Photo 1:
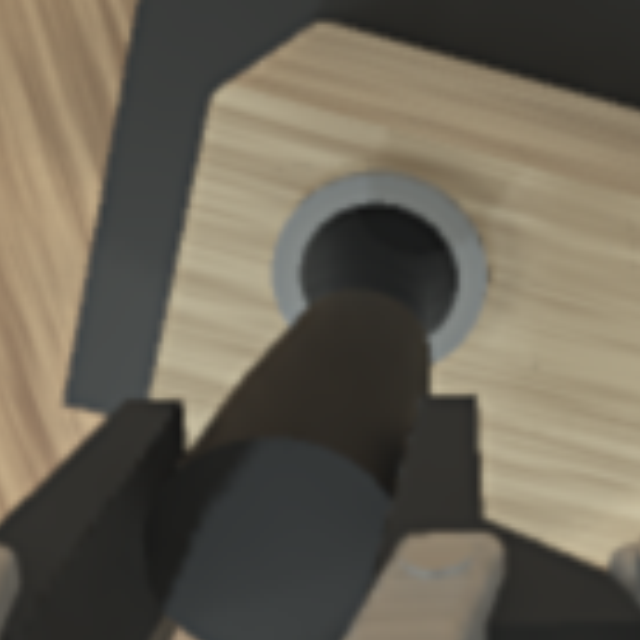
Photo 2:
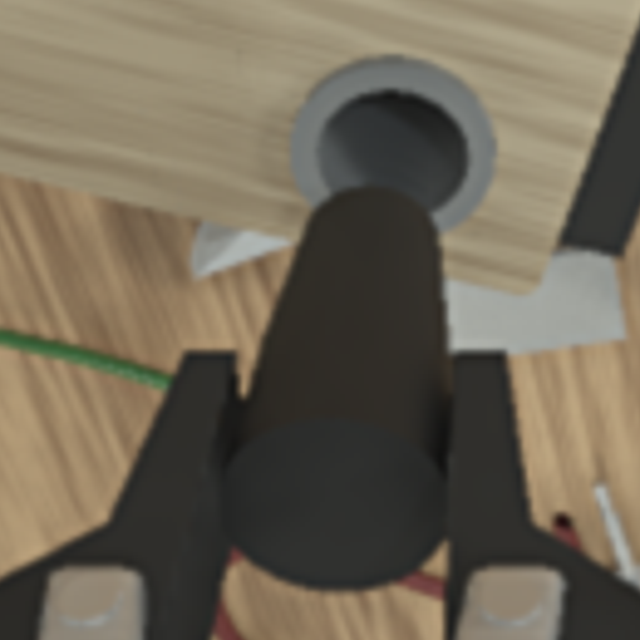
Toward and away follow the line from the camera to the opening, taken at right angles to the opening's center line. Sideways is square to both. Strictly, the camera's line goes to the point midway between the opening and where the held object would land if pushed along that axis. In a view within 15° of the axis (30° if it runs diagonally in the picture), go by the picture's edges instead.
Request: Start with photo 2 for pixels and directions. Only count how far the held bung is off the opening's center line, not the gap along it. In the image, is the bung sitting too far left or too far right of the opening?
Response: Left
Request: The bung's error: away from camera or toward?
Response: Toward the camera.
